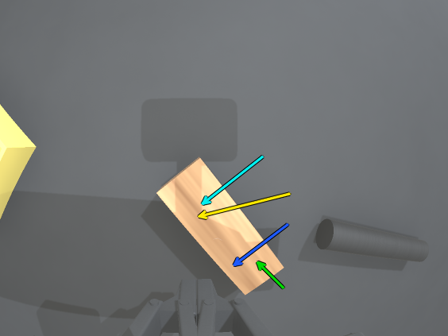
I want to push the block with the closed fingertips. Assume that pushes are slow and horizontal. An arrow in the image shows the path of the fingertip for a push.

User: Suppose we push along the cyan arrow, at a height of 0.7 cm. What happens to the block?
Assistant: It slides, and turns counterclockwise by about 40° (seen from above).
